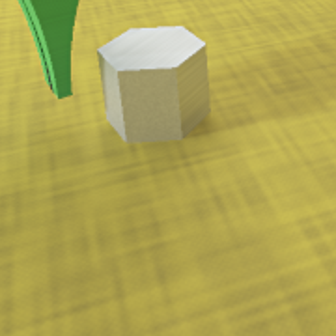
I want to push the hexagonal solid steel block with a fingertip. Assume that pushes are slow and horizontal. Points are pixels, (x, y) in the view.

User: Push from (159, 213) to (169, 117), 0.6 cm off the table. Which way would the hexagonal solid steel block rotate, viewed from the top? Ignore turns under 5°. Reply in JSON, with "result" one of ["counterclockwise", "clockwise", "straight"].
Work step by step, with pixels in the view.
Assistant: In the view, it goes mostly up.
The center of mass is at (155, 82). Projected to the push's height, it's at (157, 101).
The push's line passes right of the center of mass.
Pushing up, right of the center of mass, turns it counterclockwise.
Answer: {"result": "counterclockwise"}
